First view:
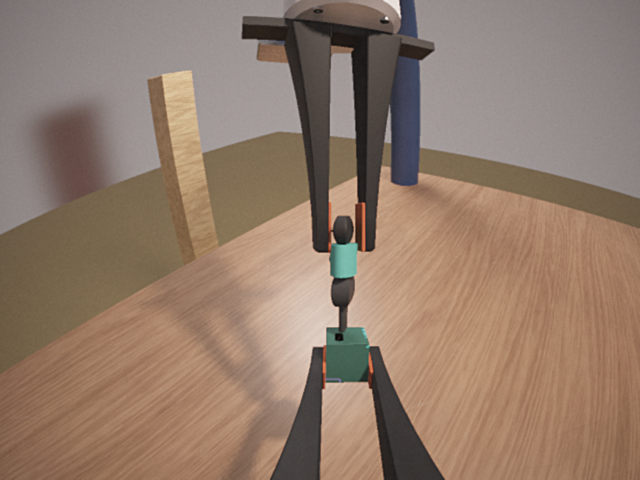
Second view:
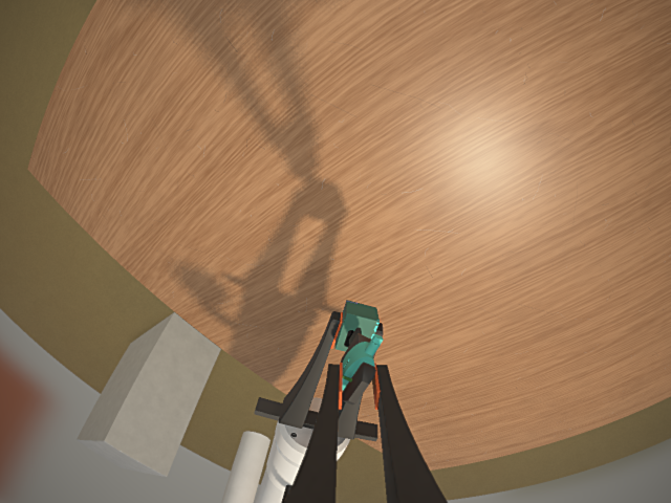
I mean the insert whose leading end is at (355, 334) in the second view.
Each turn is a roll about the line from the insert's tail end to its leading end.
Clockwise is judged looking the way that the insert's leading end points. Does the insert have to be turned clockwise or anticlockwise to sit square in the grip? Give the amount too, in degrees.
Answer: anticlockwise, 27 deg
